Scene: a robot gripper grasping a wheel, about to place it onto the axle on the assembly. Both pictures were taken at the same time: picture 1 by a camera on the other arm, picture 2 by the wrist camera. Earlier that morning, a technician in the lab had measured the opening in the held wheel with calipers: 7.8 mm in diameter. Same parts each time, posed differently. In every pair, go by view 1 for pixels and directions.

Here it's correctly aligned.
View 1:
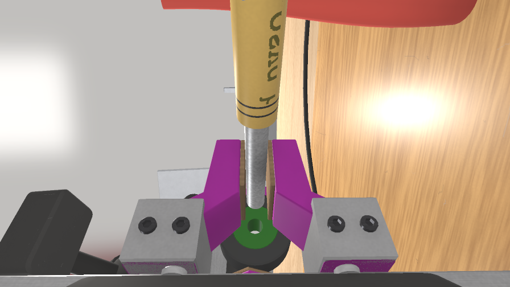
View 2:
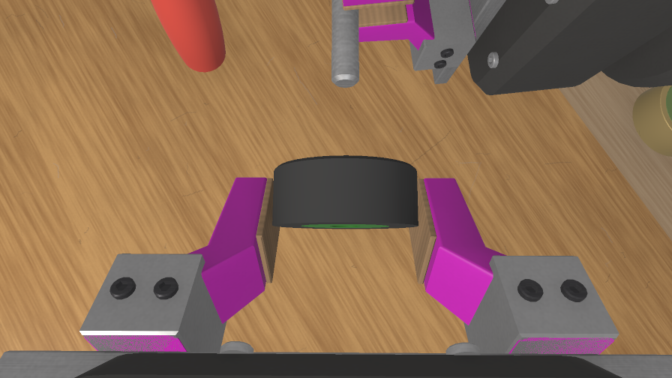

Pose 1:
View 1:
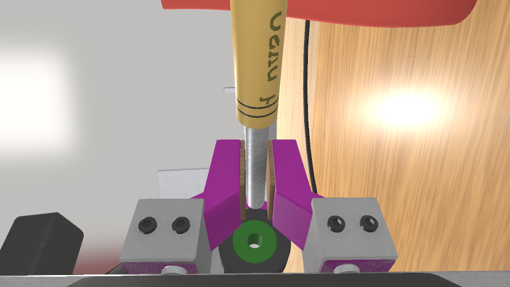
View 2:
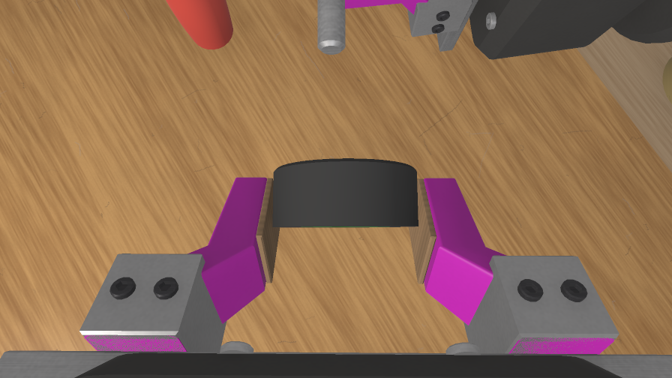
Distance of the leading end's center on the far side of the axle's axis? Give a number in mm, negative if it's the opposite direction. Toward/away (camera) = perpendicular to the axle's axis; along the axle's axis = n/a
-3.6
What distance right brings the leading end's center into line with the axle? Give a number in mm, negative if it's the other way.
0.1
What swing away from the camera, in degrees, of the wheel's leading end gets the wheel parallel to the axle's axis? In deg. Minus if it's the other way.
0
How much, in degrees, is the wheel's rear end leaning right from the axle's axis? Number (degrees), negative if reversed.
-1
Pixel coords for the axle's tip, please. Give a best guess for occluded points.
(255, 202)
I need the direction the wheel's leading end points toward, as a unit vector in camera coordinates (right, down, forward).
[0.02, -0.65, -0.76]
